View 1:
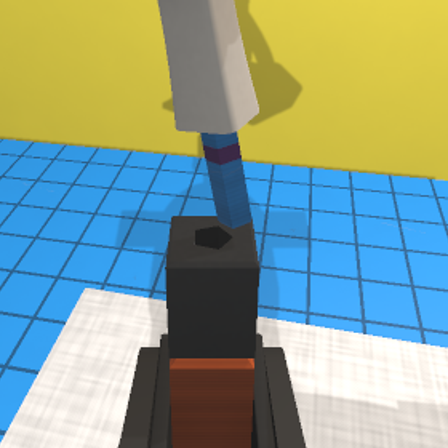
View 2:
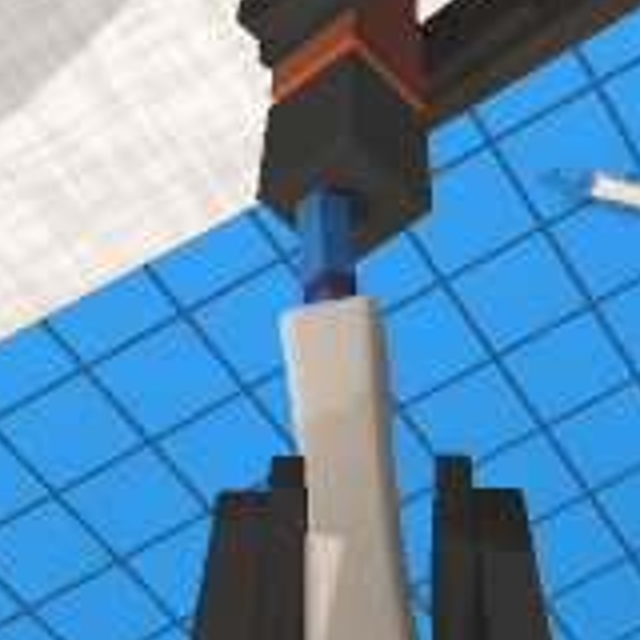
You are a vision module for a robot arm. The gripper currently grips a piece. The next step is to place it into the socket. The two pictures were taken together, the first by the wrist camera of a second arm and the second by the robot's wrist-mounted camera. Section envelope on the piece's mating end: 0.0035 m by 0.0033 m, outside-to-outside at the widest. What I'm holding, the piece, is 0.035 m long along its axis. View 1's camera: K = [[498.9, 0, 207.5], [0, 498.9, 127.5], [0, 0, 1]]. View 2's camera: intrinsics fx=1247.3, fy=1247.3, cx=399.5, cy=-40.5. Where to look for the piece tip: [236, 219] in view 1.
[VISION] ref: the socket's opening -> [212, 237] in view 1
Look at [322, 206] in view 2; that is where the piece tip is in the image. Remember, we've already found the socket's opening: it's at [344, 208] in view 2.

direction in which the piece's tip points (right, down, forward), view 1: [0.18, 0.91, 0.37]
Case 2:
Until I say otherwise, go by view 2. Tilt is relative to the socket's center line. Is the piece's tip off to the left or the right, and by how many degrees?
The left, 6°
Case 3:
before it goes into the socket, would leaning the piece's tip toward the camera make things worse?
yes
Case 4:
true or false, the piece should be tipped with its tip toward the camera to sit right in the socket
false
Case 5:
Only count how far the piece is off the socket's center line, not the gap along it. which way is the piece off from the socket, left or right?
left
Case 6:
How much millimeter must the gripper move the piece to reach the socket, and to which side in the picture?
2 mm to the right
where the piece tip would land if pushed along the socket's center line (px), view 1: [235, 237]
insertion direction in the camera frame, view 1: [0.00, 0.92, 0.39]
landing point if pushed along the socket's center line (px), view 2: [323, 186]
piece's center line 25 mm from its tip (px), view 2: [356, 558]
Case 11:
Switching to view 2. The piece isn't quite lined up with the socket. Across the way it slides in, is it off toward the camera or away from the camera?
toward
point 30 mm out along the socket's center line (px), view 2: [333, 591]
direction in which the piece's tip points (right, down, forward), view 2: [-0.12, -0.57, 0.81]
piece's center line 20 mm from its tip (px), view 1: [199, 22]
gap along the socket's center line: 2 mm
